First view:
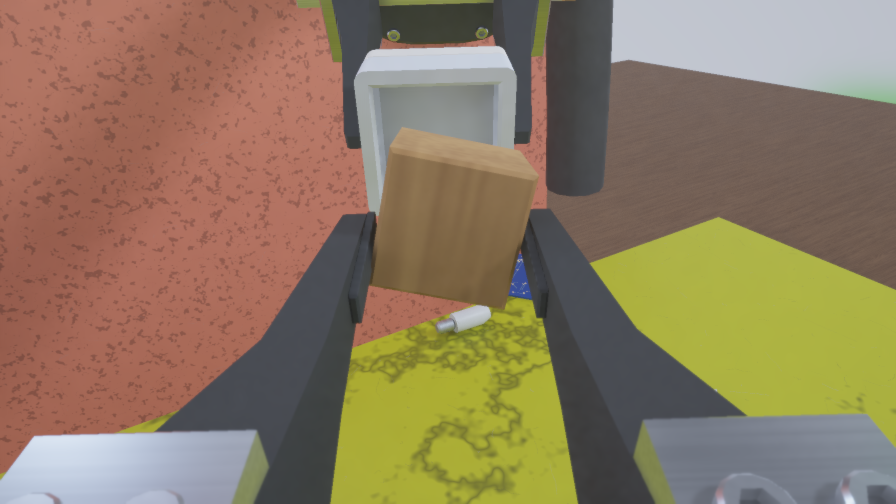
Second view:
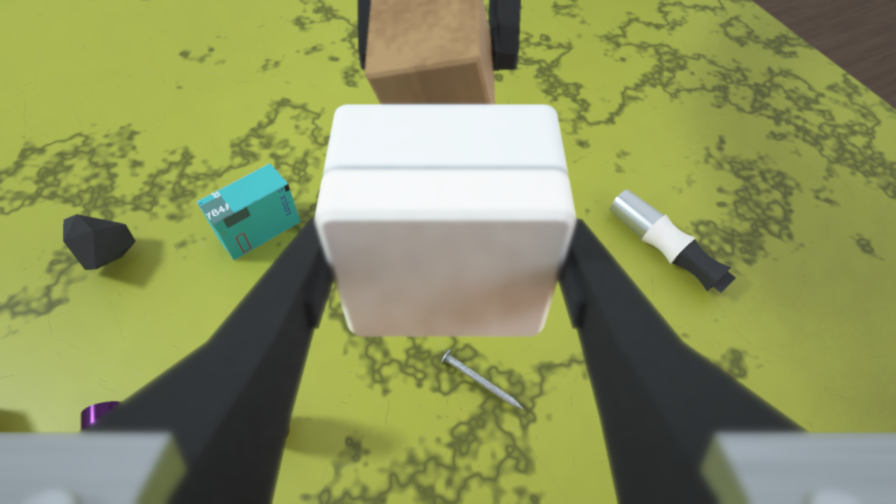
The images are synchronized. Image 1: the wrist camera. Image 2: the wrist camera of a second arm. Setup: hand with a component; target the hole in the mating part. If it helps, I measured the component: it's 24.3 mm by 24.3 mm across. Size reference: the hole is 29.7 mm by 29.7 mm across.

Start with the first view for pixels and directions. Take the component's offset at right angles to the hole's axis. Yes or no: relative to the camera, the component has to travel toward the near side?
Yes

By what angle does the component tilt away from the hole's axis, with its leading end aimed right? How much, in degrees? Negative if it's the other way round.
1

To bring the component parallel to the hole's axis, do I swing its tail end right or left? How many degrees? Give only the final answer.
right, 1°

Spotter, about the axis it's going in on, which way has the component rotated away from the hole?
Clockwise

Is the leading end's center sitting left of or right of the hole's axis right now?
right

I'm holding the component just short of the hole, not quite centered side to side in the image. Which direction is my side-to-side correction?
Leftward.

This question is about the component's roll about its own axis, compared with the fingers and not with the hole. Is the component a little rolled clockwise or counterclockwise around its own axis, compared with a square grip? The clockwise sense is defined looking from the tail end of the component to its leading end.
clockwise

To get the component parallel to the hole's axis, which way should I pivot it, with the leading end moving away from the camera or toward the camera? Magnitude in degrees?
toward, 12°
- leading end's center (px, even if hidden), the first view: (449, 195)
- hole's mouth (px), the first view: (437, 147)
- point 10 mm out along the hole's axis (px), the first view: (437, 163)
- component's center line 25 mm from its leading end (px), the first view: (450, 232)
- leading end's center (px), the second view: (434, 106)
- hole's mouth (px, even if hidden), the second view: (446, 183)
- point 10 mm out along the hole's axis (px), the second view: (446, 148)
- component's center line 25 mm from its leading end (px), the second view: (436, 23)
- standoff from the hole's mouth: 24.8 mm
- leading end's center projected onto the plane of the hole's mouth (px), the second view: (433, 187)
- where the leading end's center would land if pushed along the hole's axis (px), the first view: (448, 151)
